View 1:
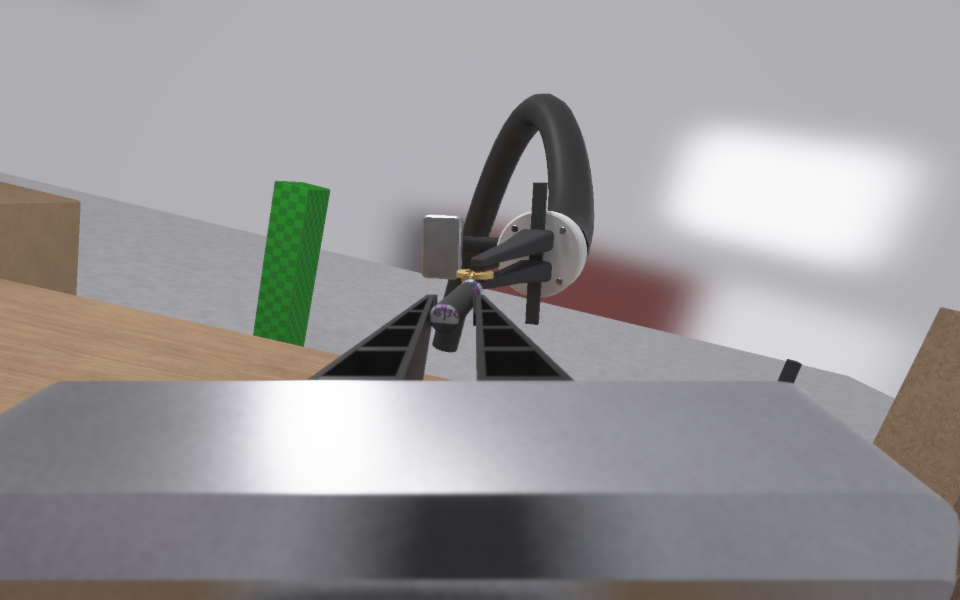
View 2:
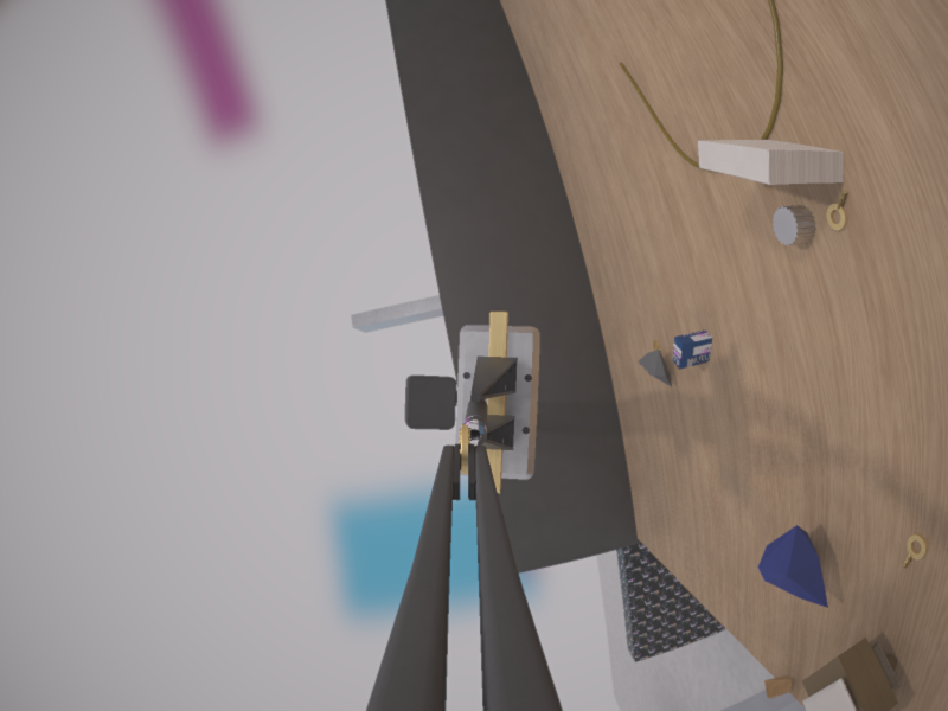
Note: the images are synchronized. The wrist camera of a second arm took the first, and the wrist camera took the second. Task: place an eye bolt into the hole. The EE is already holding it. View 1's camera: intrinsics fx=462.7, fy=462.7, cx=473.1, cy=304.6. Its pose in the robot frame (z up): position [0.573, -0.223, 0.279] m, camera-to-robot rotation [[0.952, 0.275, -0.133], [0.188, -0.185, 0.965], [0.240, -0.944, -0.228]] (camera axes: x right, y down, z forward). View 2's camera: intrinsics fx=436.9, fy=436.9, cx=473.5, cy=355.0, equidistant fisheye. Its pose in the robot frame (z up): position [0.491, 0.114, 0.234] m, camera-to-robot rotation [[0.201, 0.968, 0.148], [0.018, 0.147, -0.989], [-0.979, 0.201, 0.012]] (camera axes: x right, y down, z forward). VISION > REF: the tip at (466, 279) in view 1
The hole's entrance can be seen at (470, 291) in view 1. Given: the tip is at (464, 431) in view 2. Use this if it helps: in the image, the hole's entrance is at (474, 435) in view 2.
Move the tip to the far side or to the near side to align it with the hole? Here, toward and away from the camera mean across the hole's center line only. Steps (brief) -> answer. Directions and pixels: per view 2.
Tip at (464, 431), hole at (474, 435)
Gap along the axis ≈ 4.5 mm
Pushed straight in, it lands at (465, 427)
Its miss has a component of 6.3 px to the near side
Scale that way ≈ 2.43 px/mm
Offset = 6.3 / 2.43 = 2.6 mm
=> far side
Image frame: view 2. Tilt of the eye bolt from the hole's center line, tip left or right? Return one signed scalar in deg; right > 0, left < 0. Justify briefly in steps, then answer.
Tip at (464, 431)
20 mm back along its center line: (464, 450)
If it were straight, that would be at (461, 450)
The difference has a component of 3.2 px right
At about 3.01 px/mm, that's 3.2 / 3.01 = 1.1 mm
Its rear end leans asin(1.1 / 20) = 3° that way, so its tip points left
=> -3
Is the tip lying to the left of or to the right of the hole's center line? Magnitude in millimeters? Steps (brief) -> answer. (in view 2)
Tip at (464, 431), hole at (474, 435)
Gap along the axis ≈ 4.5 mm
Pushed straight in, it lands at (465, 427)
Its miss has a component of 10.4 px left
Scale that way ≈ 2.59 px/mm
Offset = 10.4 / 2.59 = 4.0 mm
=> 4.0 mm left
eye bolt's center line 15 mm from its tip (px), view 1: (473, 275)
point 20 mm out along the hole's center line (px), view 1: (480, 281)
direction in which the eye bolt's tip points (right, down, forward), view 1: [-0.20, 0.18, -0.96]
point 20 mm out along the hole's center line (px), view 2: (472, 454)
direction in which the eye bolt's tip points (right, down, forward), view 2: [-0.02, -0.16, 0.99]
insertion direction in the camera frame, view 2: [0.03, -0.16, 0.99]
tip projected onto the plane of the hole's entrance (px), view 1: (463, 281)
